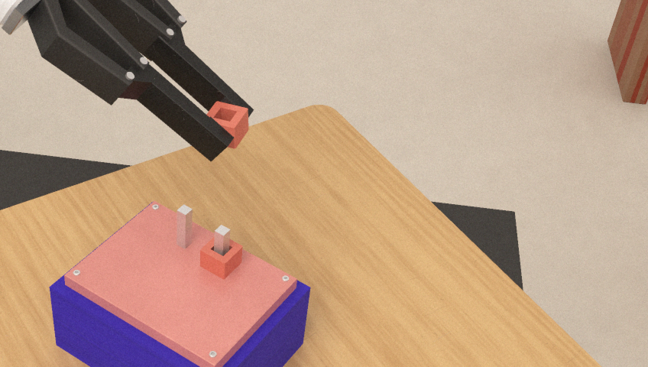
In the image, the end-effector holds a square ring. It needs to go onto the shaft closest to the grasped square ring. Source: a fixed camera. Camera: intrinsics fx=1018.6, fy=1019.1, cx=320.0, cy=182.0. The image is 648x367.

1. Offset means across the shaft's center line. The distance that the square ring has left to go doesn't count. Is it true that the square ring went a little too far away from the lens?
No
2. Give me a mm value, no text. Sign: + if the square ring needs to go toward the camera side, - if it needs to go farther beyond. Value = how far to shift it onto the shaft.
-5.6
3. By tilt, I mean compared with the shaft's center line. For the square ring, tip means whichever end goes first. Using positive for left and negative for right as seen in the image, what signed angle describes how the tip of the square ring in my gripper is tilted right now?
-4.7°
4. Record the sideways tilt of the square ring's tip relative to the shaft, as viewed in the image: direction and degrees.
Right, 4.7°
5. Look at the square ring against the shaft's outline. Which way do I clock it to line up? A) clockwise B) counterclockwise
A
